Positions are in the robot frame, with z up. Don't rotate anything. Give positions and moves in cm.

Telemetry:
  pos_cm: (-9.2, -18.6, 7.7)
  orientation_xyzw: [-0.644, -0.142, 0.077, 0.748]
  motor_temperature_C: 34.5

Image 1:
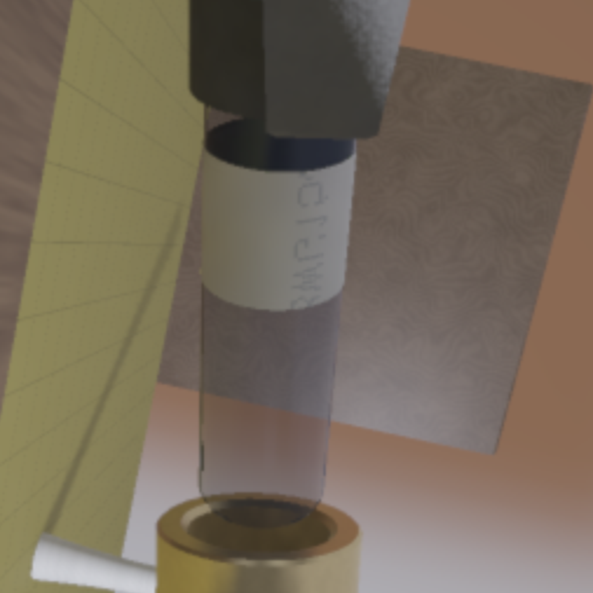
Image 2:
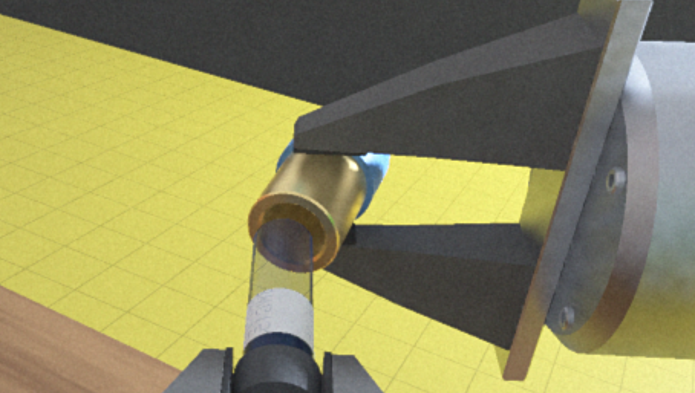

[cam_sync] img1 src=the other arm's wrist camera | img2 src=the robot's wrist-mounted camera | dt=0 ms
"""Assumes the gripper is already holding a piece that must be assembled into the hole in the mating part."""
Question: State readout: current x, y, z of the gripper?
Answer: (-9.2, -18.6, 7.7)
